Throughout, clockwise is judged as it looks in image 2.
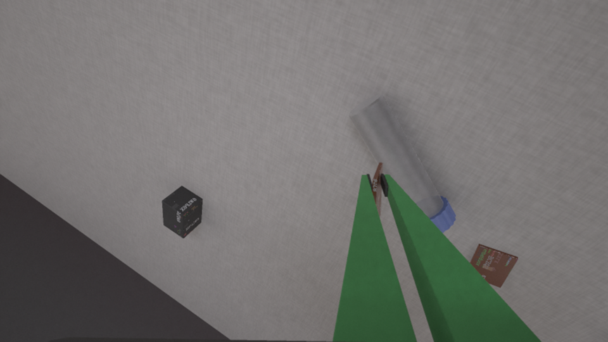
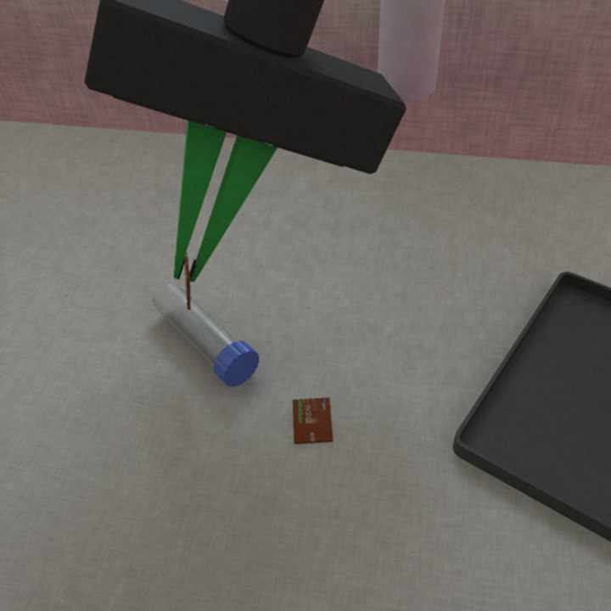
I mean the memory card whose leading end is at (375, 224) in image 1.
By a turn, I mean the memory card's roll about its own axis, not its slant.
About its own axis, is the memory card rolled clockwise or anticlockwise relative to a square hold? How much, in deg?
anticlockwise, 16 degrees
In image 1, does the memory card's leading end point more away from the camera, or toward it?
away
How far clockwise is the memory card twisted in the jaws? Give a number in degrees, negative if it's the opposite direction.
-16
